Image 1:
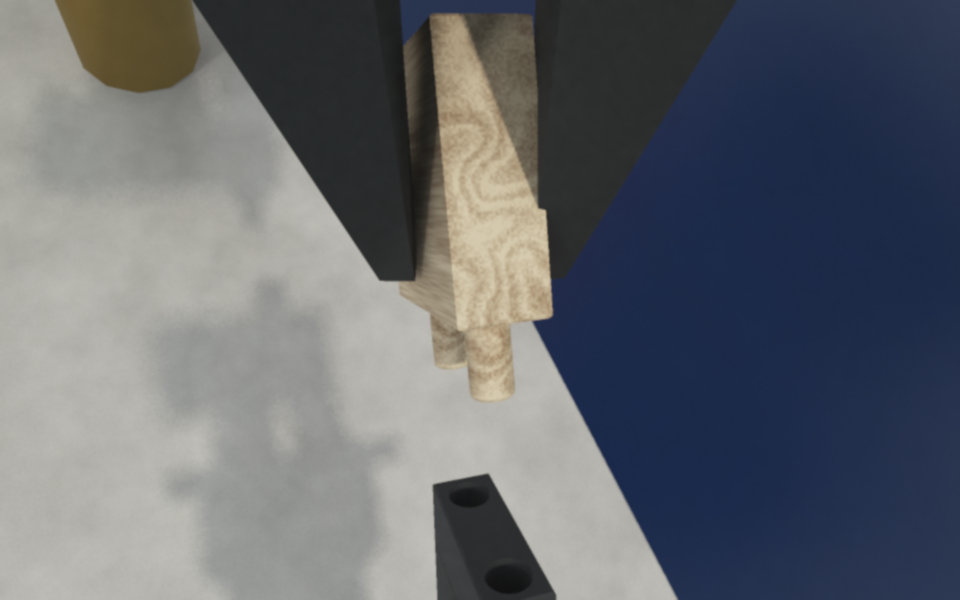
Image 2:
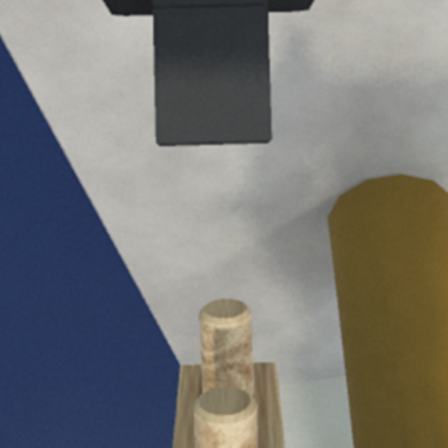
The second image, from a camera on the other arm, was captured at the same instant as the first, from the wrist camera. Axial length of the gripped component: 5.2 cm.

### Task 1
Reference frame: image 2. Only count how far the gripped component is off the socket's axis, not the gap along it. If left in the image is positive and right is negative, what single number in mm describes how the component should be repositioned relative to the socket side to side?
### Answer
+0.7 mm
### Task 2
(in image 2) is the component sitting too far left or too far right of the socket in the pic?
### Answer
too far right
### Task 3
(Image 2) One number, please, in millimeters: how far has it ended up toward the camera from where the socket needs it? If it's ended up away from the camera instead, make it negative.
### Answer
-5.6 mm
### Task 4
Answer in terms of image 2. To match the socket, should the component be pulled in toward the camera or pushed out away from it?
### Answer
Pulled in
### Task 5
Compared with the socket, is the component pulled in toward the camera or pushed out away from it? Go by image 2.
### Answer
Pushed out
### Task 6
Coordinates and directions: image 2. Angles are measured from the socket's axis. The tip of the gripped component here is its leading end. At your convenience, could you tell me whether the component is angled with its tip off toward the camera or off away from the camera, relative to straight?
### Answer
Toward
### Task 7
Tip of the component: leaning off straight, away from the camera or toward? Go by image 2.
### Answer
Toward
